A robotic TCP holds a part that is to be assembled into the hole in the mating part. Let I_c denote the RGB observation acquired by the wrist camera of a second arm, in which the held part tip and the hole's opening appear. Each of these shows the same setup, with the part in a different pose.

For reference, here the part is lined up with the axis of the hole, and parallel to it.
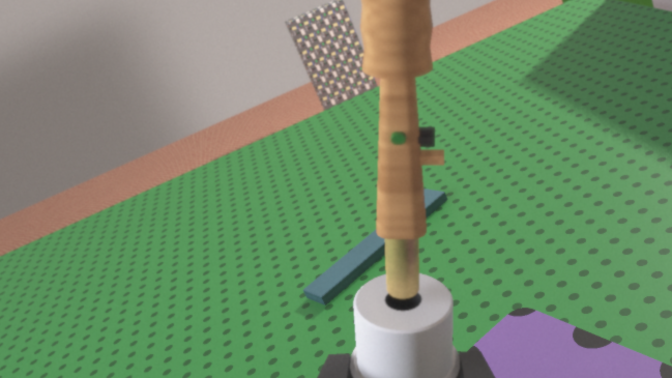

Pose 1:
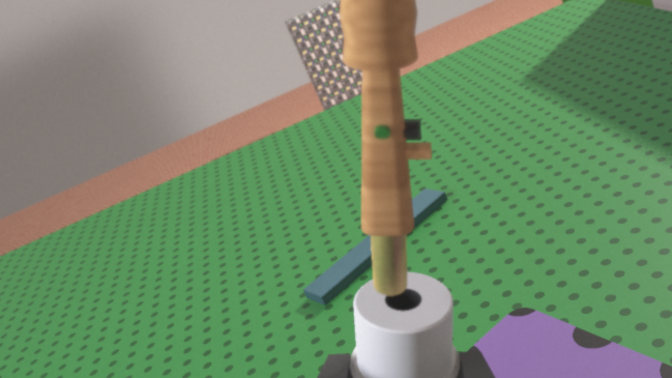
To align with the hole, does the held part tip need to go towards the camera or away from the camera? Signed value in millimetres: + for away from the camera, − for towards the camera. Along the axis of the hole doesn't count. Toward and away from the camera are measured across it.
4

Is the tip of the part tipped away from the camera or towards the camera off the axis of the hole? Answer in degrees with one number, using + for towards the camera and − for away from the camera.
-3

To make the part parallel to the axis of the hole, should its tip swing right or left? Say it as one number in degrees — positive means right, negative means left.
0

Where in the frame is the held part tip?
(390, 285)

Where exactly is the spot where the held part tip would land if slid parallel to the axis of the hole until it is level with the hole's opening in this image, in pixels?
(391, 312)

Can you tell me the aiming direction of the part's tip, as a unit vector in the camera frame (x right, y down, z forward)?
[0.03, 0.87, 0.48]
